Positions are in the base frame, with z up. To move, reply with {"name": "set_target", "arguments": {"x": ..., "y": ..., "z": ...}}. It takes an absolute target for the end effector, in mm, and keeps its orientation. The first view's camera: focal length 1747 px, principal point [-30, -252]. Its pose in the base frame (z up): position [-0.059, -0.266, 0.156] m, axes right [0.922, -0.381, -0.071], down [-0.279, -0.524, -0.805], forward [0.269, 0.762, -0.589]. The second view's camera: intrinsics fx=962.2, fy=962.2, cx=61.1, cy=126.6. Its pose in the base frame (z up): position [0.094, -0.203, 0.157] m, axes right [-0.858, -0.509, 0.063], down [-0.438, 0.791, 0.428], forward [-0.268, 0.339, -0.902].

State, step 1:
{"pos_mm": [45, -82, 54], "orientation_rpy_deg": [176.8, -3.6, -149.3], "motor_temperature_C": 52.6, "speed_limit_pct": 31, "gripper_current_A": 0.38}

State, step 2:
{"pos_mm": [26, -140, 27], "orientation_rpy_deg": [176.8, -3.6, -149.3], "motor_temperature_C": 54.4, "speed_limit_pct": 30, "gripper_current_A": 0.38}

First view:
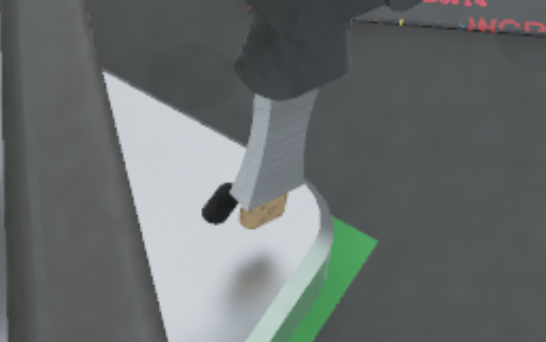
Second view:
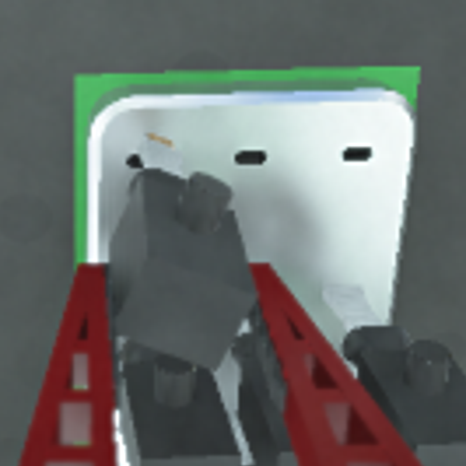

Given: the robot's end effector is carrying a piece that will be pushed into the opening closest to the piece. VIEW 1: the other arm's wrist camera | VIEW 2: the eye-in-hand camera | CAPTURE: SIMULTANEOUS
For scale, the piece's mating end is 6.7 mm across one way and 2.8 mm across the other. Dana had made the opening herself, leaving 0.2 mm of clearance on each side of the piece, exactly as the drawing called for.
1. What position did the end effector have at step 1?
[45, -82, 54]
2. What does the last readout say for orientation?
[176.8, -3.6, -149.3]
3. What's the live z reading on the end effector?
27 mm
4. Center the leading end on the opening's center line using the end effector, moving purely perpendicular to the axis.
{"name": "set_target", "arguments": {"x": 25, "y": -133, "z": 27}}
